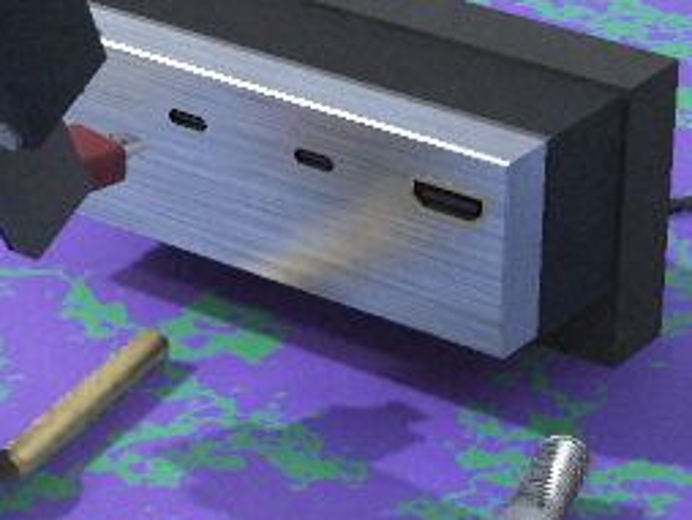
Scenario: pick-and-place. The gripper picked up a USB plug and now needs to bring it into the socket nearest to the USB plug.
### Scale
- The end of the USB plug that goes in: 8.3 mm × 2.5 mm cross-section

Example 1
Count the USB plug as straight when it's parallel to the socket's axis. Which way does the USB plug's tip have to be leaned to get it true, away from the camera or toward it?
Away
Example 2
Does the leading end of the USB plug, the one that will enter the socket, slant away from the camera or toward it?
toward
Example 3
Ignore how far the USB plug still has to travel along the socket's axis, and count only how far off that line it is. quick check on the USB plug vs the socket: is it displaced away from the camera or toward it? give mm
toward the camera, 4.8 mm
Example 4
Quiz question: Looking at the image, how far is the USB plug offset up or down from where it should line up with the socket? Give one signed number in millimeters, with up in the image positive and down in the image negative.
+1.4 mm
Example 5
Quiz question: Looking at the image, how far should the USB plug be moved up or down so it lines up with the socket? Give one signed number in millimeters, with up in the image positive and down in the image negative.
-1.4 mm
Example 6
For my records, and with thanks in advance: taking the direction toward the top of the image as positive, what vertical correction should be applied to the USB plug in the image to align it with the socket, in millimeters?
-1.4 mm
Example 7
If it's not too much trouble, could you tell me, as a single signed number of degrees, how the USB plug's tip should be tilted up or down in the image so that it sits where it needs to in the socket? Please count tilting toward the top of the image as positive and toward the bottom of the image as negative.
+7°
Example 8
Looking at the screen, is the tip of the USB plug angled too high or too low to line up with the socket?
Too low
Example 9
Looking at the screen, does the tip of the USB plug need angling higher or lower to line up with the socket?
Higher
